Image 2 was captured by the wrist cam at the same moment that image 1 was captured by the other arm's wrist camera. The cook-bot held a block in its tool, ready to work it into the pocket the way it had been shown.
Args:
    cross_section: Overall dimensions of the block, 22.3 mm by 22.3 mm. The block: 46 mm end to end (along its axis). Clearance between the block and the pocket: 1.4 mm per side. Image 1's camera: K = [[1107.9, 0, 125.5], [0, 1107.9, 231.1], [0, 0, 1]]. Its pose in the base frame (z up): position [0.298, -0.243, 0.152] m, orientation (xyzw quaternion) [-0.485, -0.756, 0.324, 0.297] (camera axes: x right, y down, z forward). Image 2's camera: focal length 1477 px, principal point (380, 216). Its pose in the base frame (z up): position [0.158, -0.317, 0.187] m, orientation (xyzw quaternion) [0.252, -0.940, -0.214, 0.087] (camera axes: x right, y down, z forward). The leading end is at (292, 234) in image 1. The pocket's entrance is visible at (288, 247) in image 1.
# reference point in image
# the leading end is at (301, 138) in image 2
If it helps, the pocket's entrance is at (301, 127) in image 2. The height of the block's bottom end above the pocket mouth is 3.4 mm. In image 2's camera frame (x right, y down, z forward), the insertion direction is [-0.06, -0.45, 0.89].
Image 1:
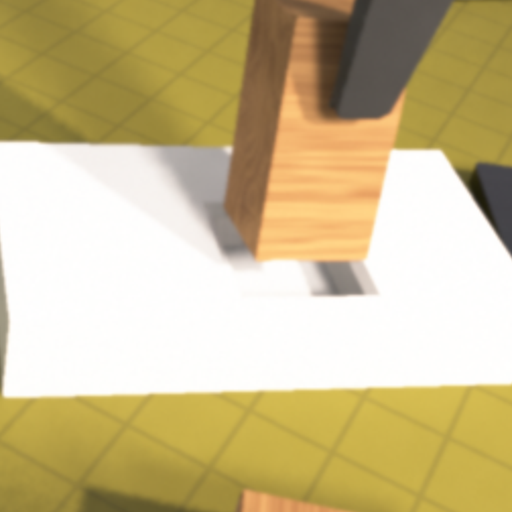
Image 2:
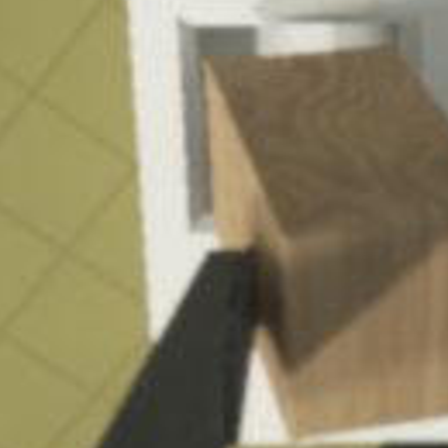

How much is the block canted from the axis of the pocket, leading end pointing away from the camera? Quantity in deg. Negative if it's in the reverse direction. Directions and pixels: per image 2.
0
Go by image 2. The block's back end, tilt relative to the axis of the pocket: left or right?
right
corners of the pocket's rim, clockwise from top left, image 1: (213, 208), (329, 209), (369, 289), (243, 290)
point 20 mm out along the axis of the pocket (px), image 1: (312, 165)
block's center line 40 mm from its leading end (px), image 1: (329, 36)
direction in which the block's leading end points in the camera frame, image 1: [-0.10, 0.89, 0.45]
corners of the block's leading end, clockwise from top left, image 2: (208, 62), (388, 46), (387, 208), (217, 227)
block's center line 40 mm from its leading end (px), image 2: (385, 295)
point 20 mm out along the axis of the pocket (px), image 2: (302, 197)
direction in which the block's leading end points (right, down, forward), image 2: [-0.25, -0.43, 0.87]
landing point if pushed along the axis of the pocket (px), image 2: (301, 127)
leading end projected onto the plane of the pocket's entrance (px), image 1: (289, 247)
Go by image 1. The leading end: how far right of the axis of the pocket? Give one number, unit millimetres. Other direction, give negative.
0.0
